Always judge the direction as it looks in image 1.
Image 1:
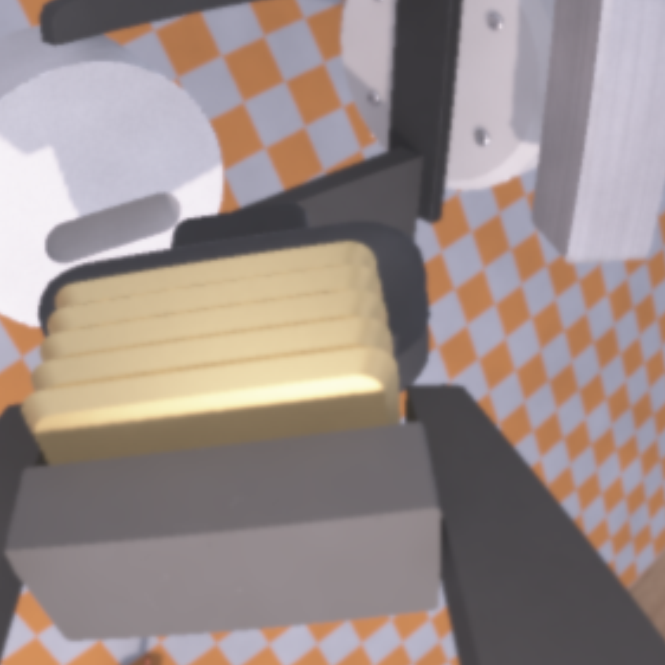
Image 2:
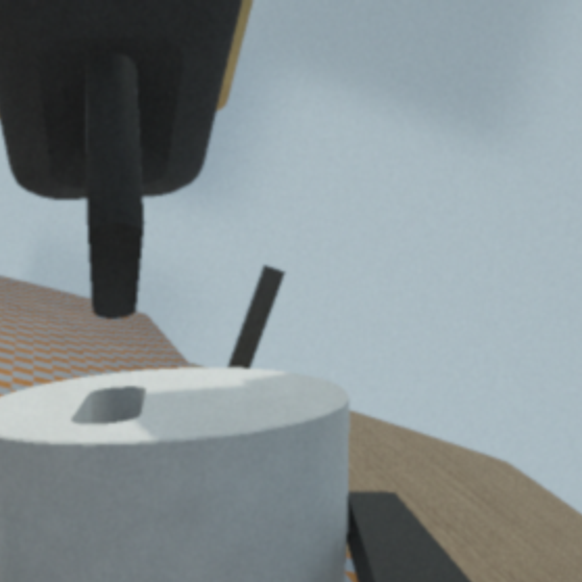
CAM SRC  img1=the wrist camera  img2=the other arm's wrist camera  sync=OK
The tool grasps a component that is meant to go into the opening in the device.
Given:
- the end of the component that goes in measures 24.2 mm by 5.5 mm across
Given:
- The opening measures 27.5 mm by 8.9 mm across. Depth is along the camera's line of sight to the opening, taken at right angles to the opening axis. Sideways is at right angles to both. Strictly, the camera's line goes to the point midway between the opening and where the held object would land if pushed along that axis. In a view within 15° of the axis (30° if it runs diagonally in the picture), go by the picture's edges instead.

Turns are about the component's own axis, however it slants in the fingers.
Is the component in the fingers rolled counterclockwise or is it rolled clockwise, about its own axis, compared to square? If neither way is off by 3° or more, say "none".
Counterclockwise
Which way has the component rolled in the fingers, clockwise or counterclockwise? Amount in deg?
Counterclockwise, 7°
